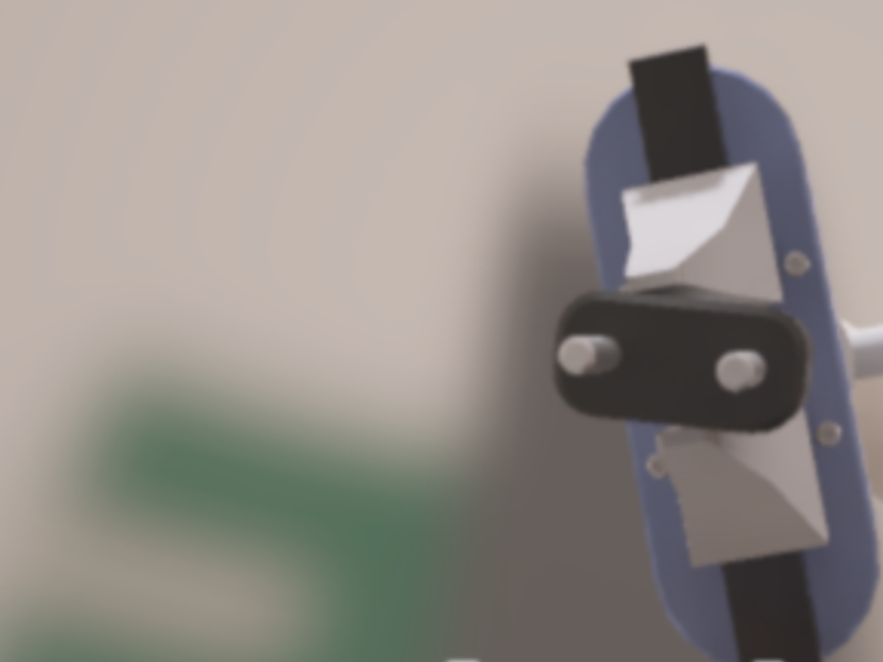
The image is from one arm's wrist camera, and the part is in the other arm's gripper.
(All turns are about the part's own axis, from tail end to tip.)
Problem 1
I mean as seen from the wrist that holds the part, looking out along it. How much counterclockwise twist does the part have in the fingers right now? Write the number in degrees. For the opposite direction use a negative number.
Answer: 17
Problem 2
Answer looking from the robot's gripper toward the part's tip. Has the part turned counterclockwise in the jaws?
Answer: Yes
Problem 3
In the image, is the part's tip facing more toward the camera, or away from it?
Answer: Toward
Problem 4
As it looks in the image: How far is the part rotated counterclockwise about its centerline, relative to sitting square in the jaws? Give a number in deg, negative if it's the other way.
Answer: -17
